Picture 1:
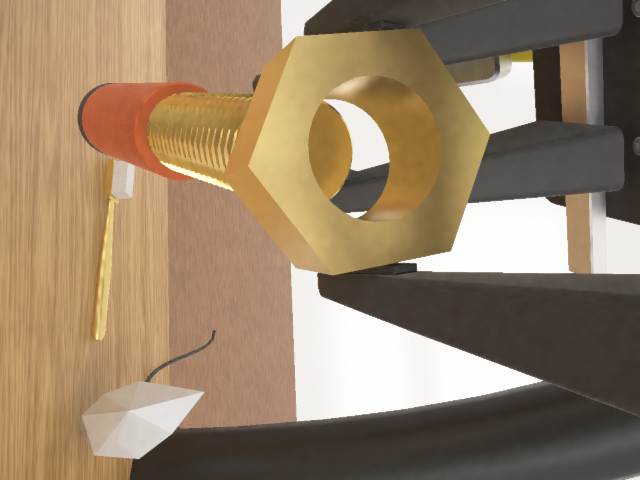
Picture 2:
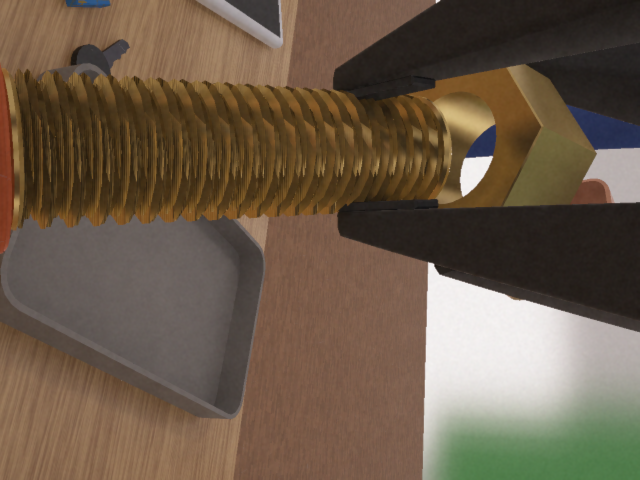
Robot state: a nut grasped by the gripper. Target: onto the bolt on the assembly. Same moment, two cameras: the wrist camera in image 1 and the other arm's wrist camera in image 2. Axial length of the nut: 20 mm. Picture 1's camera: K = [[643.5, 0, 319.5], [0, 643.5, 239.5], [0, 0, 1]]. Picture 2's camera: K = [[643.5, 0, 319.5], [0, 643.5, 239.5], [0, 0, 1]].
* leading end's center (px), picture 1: (333, 161)
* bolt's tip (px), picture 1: (307, 154)
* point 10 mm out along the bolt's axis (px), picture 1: (332, 159)
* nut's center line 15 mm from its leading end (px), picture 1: (364, 152)
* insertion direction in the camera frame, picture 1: [-0.50, -0.20, 0.84]
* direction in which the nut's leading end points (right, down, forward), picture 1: [-0.34, -0.01, 0.94]
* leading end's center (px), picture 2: (447, 147)
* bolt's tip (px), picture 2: (415, 153)
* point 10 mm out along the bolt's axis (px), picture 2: (451, 153)
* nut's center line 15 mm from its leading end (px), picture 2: (489, 164)
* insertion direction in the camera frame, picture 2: [-0.85, 0.06, -0.52]
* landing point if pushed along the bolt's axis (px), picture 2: (420, 147)
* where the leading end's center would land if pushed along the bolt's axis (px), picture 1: (314, 157)
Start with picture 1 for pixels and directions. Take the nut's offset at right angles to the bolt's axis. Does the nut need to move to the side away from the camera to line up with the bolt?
No
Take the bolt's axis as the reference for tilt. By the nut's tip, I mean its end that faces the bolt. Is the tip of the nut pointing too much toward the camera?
No
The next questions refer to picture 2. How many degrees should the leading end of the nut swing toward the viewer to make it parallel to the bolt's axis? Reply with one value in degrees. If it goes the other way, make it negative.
-6.5
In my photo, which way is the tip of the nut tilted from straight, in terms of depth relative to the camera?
Toward the camera
